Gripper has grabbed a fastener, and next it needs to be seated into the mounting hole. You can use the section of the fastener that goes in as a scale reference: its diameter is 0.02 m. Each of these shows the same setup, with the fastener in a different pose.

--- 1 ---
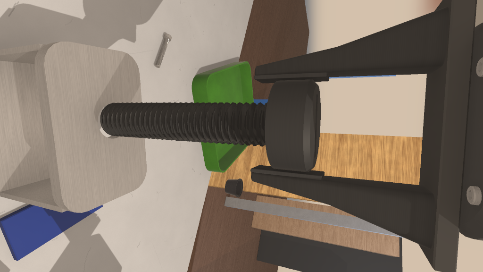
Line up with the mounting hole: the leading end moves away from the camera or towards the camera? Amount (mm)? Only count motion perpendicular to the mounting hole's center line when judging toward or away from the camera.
away, 5.8 mm

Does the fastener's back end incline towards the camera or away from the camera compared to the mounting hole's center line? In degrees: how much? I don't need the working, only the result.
0°

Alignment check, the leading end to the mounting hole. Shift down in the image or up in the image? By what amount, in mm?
down, 1.2 mm

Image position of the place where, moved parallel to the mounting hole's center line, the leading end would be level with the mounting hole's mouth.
[105, 119]

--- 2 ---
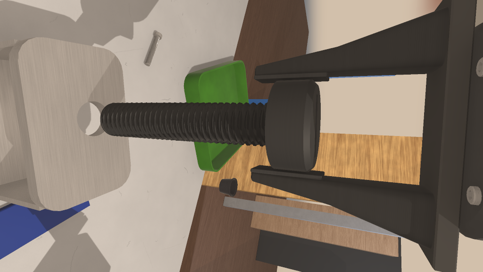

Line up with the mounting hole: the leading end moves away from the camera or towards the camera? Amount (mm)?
0.0 mm

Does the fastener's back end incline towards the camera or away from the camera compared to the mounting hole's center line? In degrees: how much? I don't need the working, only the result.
0°

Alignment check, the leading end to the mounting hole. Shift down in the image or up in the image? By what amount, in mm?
0.0 mm

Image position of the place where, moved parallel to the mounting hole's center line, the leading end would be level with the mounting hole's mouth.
[94, 118]

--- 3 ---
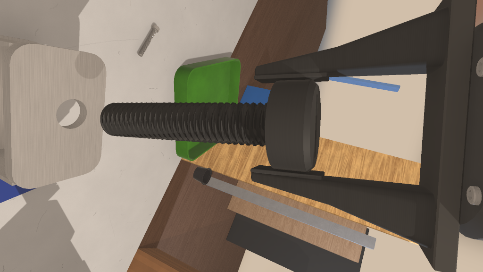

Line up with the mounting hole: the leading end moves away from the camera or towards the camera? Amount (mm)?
away, 12.1 mm

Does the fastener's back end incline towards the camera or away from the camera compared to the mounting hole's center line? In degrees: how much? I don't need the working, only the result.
towards, 4°

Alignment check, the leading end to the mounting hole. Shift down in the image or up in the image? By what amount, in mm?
down, 5.3 mm

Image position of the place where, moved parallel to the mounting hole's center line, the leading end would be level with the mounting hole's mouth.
[58, 101]

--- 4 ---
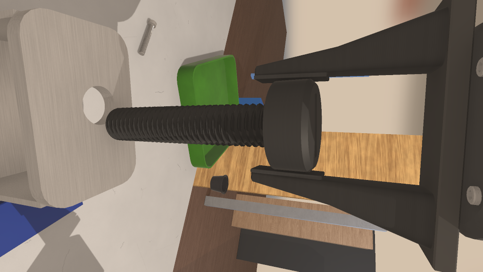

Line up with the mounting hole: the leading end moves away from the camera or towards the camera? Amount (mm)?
towards, 12.7 mm

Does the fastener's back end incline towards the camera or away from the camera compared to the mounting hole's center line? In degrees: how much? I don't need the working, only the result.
towards, 7°

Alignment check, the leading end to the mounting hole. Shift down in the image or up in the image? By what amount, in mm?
up, 10.4 mm

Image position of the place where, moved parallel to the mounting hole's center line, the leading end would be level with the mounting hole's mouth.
[117, 124]

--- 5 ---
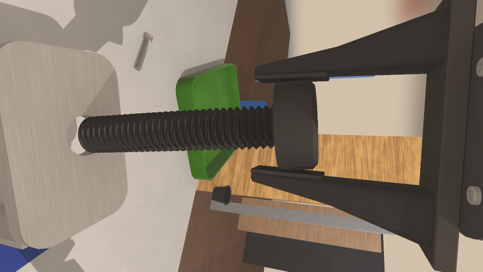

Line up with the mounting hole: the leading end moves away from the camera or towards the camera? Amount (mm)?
towards, 2.7 mm

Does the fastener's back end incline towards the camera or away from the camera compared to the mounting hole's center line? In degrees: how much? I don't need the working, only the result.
away, 5°

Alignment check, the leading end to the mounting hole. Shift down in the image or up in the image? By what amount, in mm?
down, 0.4 mm

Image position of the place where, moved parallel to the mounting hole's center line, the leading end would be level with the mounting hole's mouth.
[90, 134]

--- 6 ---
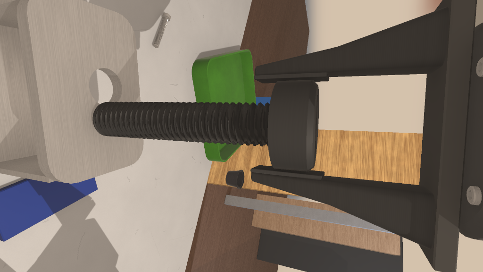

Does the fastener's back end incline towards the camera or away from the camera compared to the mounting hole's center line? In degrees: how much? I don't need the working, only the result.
away, 3°

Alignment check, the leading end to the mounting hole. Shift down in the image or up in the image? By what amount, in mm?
up, 18.0 mm

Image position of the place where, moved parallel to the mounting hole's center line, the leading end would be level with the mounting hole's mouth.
[105, 119]

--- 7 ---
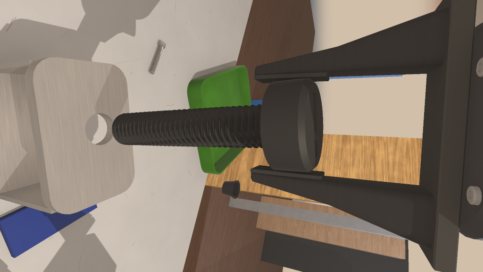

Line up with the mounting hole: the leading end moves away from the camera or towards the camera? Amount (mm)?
away, 2.3 mm

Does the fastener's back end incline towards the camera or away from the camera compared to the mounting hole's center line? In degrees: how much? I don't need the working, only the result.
towards, 4°

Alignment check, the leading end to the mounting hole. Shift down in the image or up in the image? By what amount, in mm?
down, 0.8 mm

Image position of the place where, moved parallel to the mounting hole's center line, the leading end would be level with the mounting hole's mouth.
[97, 127]

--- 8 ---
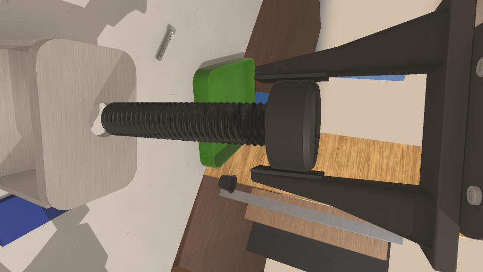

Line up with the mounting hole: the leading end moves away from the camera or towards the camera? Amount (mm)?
away, 2.5 mm

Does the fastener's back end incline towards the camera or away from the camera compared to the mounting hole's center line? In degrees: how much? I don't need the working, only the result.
towards, 1°

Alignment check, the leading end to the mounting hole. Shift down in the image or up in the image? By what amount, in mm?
down, 1.7 mm

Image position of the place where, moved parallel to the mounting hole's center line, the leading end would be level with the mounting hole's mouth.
[102, 116]
